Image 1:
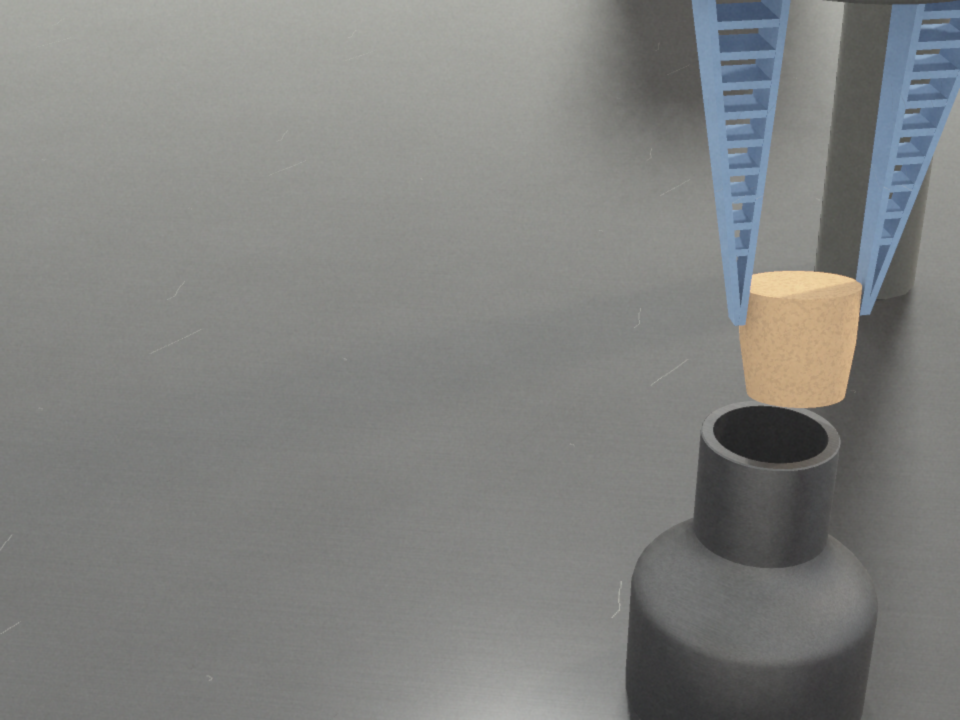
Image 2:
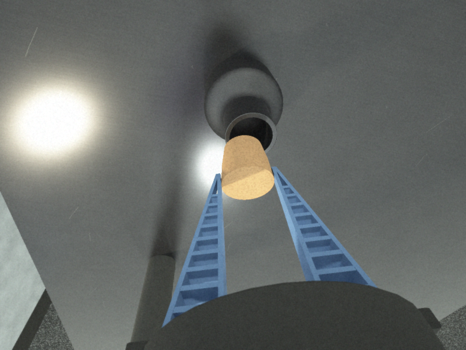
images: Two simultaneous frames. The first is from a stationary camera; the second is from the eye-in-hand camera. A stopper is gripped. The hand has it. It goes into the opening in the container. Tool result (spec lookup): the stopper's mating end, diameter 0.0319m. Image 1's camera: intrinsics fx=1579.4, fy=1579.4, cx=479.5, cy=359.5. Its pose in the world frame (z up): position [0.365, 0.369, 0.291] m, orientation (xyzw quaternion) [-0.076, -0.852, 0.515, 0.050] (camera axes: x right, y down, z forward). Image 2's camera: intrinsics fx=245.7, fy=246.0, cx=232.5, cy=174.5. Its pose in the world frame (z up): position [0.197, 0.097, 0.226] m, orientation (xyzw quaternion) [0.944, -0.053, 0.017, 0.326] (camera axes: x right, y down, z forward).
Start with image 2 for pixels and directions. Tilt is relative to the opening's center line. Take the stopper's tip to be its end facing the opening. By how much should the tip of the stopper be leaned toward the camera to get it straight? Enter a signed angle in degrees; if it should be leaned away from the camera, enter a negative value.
-11.6°
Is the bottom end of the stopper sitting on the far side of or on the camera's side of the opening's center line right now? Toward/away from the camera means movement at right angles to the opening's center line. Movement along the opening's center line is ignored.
far side
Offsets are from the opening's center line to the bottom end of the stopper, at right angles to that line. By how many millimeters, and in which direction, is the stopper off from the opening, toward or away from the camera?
2.1 mm away from the camera
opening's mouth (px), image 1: (770, 433)
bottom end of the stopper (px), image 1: (795, 393)
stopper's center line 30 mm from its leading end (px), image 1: (799, 289)
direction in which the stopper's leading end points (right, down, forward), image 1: [0.02, 0.96, 0.28]
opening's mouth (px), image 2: (251, 137)
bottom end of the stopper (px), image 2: (242, 149)
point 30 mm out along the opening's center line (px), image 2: (256, 160)
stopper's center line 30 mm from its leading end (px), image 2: (247, 182)
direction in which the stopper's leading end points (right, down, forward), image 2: [-0.07, -0.76, 0.65]
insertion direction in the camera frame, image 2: [-0.07, -0.61, 0.79]
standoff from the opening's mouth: 10.7 mm
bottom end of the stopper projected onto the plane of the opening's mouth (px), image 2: (241, 142)
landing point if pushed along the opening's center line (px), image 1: (791, 426)
